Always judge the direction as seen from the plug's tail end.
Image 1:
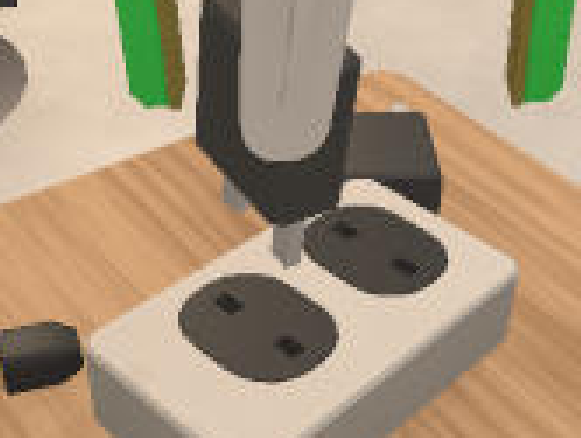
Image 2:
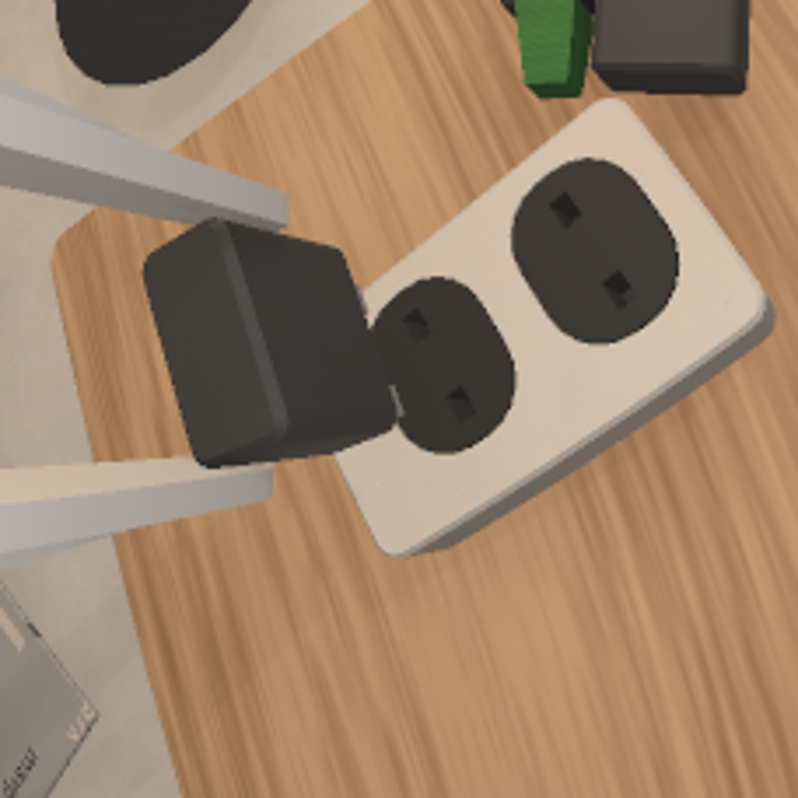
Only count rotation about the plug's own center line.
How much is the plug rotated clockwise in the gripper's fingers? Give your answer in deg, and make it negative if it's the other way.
-24.6
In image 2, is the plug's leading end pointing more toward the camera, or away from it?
Away
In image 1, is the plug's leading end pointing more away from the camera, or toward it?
Away
